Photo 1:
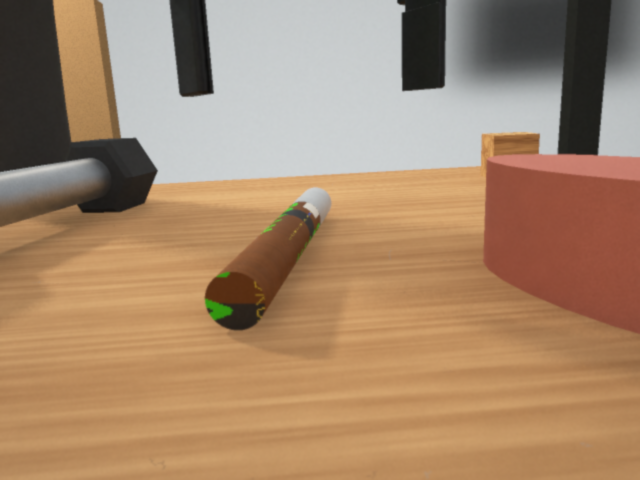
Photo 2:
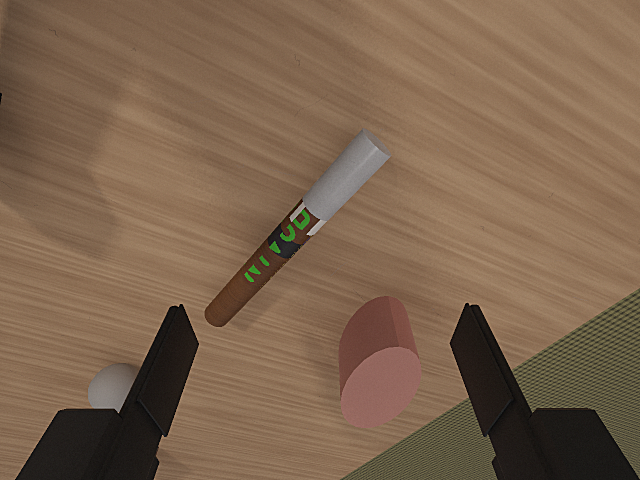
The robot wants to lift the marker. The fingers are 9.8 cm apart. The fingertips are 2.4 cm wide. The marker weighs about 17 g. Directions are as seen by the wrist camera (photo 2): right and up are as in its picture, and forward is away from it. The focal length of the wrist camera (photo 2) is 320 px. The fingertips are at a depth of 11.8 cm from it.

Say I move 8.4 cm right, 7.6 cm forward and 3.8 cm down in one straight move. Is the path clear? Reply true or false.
false

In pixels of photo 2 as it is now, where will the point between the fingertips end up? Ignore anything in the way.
[461, 354]

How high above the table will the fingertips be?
2.4 cm
